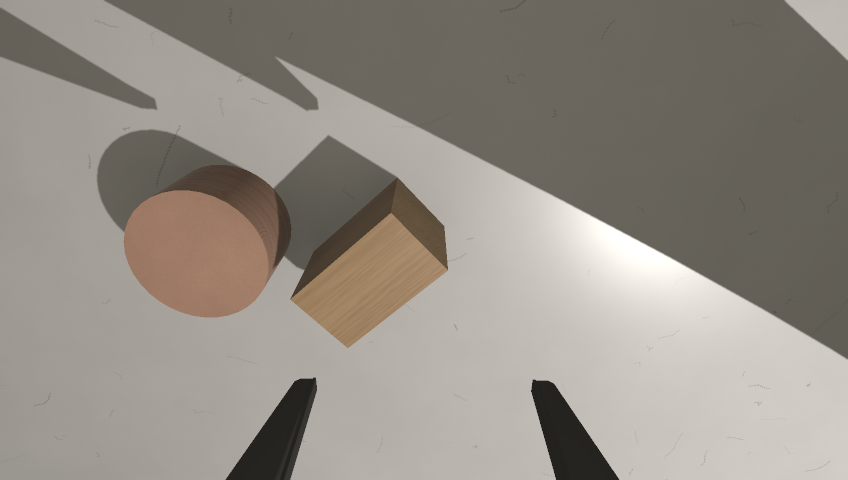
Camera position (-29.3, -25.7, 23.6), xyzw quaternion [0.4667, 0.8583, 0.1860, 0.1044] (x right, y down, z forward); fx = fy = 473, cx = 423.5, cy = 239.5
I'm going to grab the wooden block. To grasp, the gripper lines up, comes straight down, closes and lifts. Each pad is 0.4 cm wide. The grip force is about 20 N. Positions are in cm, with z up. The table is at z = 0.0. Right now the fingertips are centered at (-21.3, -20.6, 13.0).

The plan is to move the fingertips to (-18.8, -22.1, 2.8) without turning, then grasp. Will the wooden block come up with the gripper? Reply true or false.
true
